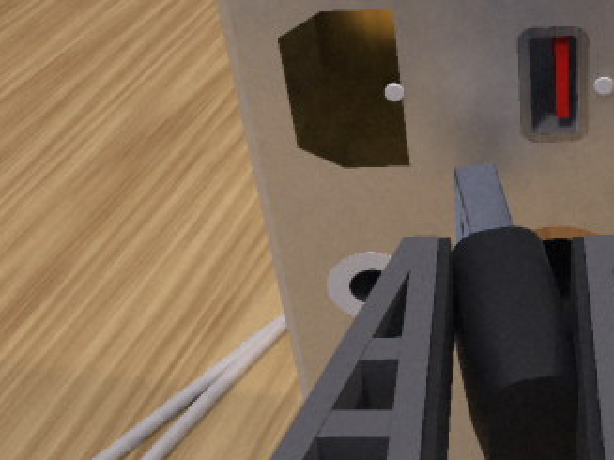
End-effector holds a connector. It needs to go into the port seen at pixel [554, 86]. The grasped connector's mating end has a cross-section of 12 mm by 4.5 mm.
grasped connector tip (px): (475, 207)
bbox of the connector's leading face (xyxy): [452, 160, 495, 251]
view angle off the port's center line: 34°
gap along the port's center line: 6 mm
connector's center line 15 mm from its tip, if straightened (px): (470, 310)
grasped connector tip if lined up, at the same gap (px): (556, 118)
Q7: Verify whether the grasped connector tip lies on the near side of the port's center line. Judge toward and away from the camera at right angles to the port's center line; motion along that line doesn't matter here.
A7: no
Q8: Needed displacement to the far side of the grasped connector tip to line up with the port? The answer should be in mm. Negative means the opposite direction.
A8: -12
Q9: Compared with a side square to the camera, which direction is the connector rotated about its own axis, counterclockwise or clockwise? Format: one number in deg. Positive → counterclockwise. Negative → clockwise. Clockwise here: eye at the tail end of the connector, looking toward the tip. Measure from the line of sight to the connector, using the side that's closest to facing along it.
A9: -10
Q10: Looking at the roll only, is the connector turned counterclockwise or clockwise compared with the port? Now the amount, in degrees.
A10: 2° clockwise
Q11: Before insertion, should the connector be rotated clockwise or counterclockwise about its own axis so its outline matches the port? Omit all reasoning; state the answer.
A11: counterclockwise
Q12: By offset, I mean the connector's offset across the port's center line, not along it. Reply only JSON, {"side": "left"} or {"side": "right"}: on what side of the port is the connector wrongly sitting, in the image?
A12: {"side": "left"}
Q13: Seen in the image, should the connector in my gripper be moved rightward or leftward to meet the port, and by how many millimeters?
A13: Rightward, 9 mm
